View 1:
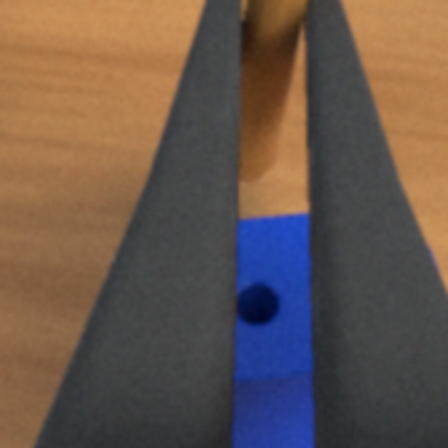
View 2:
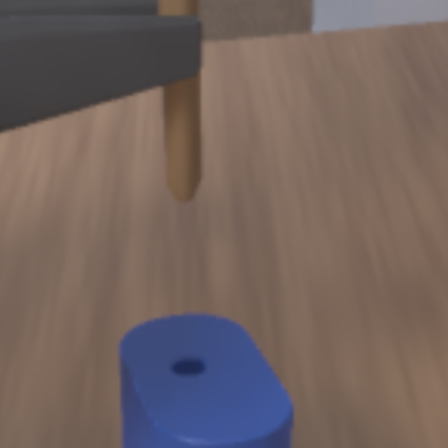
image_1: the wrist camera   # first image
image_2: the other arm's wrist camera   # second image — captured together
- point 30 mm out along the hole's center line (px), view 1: (249, 172)
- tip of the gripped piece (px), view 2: (184, 197)
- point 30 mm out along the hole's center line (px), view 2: (188, 204)
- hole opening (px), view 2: (188, 365)
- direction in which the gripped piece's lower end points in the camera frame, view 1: [-0.11, 0.70, 0.71]
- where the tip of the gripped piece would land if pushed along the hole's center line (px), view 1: (256, 306)
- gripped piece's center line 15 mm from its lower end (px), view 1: (261, 91)
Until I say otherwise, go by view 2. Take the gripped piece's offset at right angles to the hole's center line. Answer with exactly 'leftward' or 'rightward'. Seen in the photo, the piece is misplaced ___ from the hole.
leftward
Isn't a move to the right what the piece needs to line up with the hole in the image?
Yes
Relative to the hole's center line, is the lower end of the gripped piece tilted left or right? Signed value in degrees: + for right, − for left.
1
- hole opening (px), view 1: (257, 302)
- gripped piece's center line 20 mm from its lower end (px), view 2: (181, 79)
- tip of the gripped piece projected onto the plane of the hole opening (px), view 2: (185, 365)
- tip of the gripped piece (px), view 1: (248, 170)
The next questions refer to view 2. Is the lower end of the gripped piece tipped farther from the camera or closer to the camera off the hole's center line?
farther
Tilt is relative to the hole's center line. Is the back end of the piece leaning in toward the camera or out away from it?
toward
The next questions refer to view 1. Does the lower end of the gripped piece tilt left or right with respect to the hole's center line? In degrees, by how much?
7 degrees left
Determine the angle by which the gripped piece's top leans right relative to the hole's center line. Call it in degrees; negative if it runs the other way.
7
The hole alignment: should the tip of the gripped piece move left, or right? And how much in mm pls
0 mm
